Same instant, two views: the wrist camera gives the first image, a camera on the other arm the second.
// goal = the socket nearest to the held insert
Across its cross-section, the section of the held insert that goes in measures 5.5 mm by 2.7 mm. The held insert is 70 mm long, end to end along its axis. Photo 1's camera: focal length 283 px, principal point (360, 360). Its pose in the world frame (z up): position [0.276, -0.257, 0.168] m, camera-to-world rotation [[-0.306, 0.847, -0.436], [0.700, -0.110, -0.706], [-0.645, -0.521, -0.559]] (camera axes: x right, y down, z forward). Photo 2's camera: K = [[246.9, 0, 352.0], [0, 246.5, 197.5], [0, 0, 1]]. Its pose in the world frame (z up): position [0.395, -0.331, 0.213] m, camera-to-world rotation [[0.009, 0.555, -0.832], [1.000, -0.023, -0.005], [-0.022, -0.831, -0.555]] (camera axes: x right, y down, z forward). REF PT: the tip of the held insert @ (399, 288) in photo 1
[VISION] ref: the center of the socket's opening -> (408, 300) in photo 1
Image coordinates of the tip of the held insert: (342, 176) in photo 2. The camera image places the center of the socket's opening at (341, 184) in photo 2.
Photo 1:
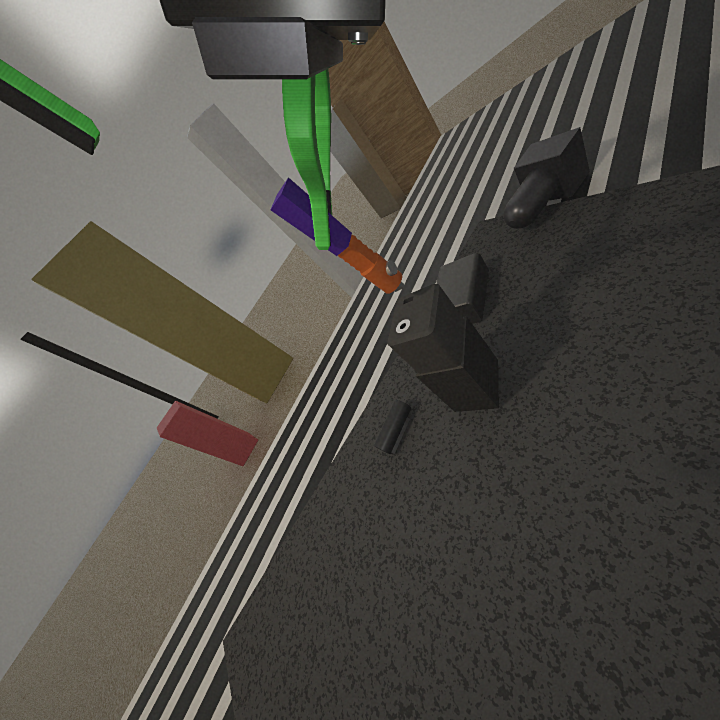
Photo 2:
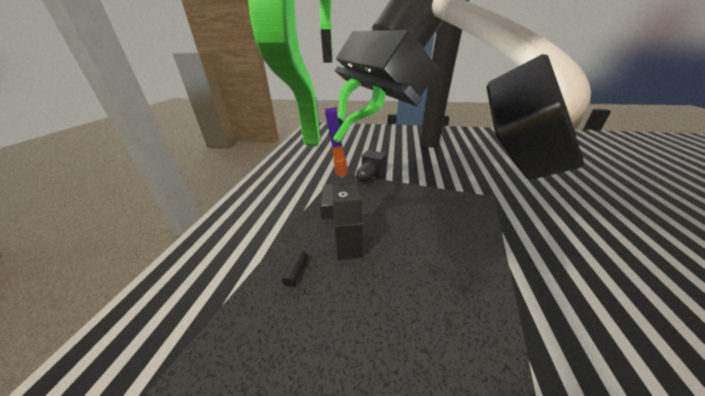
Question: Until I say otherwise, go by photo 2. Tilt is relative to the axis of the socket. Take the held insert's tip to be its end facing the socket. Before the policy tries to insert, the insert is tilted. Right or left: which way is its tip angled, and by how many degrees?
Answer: Right, 6 degrees
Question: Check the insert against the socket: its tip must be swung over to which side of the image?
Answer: Left
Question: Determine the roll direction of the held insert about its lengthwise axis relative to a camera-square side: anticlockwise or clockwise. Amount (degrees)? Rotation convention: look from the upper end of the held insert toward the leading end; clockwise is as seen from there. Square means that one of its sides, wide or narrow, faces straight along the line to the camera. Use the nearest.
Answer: Unclear from this view: probably between 13° clockwise and 72° anticlockwise. A closer look or another angle would help.
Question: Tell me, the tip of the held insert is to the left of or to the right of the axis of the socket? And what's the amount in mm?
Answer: right, 1.6 mm
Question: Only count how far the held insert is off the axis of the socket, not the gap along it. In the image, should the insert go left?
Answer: Yes
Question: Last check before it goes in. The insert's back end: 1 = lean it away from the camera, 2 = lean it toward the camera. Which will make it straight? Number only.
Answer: 1
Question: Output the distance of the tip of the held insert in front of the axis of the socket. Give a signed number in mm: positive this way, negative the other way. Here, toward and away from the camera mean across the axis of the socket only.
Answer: 0.8
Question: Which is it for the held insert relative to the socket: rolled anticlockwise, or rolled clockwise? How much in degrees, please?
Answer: Hard to tell from this view: somewhere between 16° clockwise and 15° anticlockwise. A closer look or another angle would help.
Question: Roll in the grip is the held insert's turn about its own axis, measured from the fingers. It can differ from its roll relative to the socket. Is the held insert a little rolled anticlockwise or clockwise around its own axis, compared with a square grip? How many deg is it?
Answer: Hard to tell from this view: somewhere between 40° clockwise and 9° clockwise. A closer look or another angle would help.
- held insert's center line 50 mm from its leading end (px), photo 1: (320, 226)
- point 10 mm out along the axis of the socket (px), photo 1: (397, 288)
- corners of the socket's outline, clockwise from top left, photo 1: (404, 299), (413, 295), (412, 300), (403, 304)
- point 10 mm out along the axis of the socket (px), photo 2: (341, 176)
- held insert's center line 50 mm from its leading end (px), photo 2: (334, 131)
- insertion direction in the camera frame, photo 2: [0.02, 0.83, 0.56]
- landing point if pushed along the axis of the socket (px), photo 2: (343, 185)
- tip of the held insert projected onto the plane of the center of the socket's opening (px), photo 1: (410, 300)
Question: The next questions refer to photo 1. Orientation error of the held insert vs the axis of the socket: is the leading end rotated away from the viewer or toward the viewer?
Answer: away
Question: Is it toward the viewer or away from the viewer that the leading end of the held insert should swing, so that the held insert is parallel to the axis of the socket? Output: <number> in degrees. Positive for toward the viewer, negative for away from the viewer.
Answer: 3
